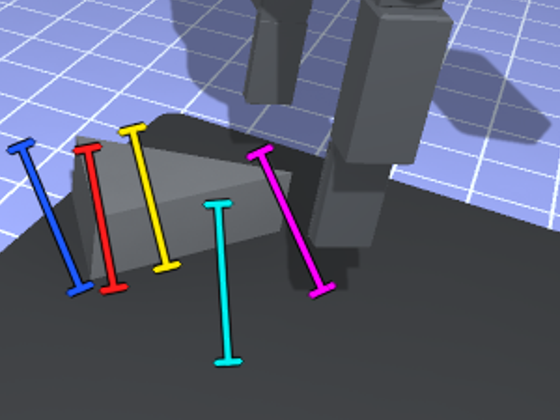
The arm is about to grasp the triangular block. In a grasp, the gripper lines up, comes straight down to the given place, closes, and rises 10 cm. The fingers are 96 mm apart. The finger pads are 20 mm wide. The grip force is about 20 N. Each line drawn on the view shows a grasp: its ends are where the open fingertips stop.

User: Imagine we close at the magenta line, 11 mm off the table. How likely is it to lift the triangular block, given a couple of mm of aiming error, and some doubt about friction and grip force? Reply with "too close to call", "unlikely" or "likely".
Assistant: likely
